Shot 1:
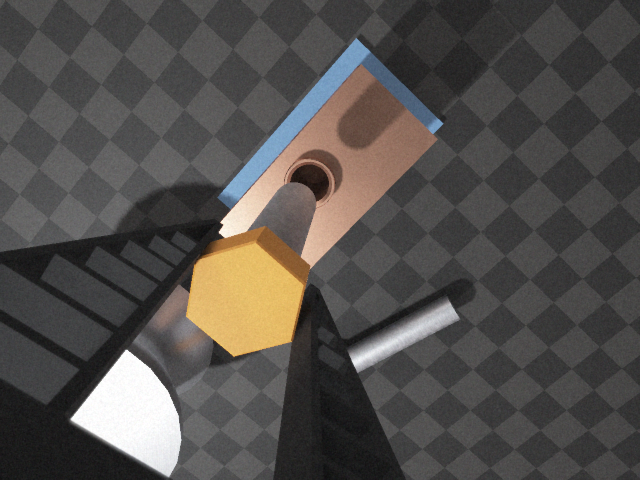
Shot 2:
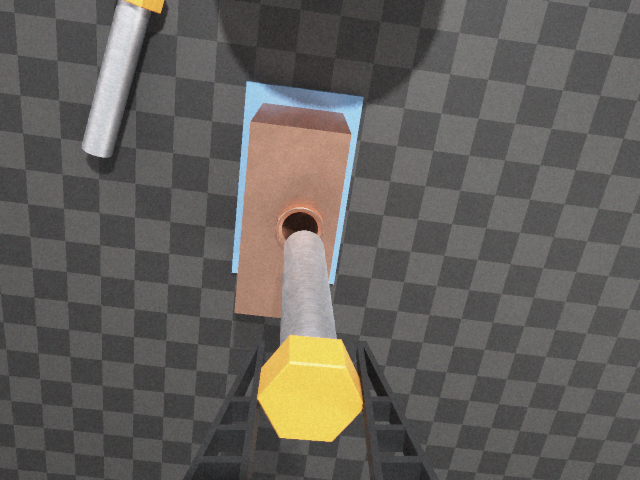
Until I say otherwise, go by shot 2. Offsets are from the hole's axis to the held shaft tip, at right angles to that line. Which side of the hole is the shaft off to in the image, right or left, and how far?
Right, 2.4 mm
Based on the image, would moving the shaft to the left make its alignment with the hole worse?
No
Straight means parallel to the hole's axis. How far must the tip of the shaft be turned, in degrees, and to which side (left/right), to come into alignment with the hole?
2 degrees, right
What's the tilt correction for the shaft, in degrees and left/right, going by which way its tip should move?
2° right
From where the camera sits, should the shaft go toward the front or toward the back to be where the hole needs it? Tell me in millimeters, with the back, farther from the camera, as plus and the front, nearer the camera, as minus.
+3.7 mm
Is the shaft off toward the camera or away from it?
toward
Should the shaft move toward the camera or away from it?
away
